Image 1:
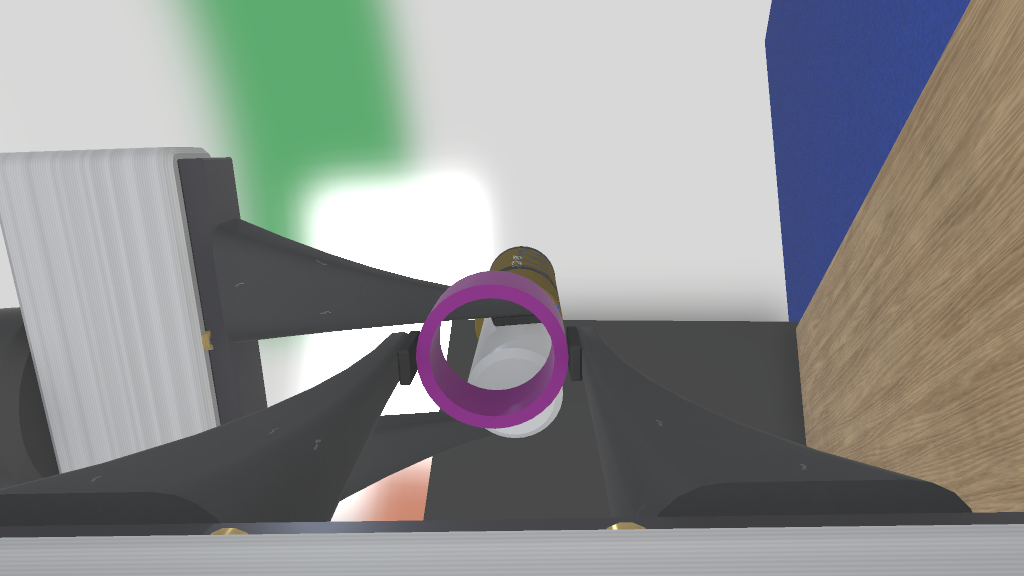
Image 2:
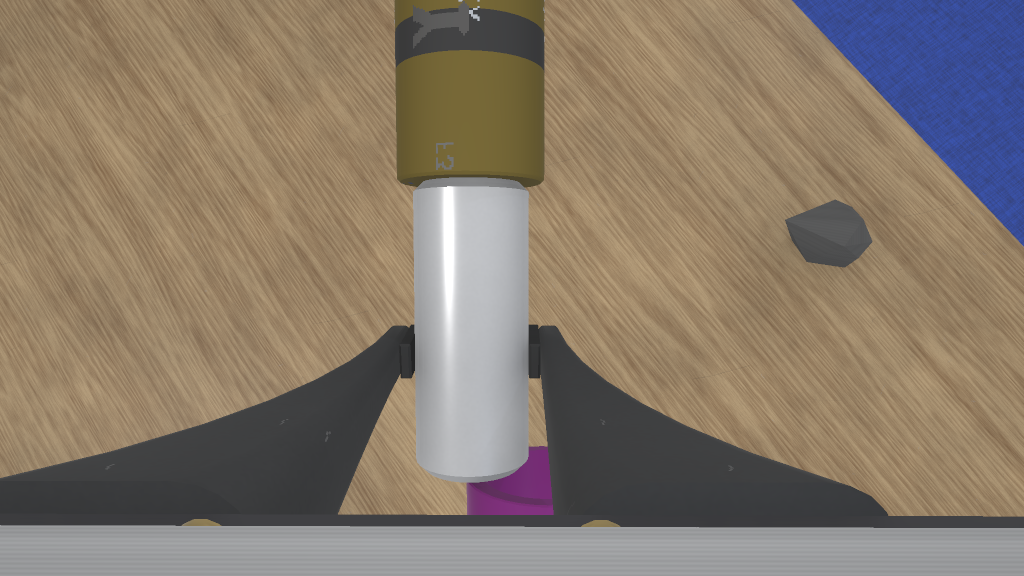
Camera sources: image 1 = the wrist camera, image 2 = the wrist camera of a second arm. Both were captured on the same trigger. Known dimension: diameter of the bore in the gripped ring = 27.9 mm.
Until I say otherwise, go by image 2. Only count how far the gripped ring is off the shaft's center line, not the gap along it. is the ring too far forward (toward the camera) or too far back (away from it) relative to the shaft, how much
too far forward, 4.2 mm
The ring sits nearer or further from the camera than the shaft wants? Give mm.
Nearer, 4.2 mm.
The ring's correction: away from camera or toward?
Away from the camera.
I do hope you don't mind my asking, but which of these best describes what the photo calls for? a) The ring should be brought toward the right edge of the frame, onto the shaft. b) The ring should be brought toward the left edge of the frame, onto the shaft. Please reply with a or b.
b
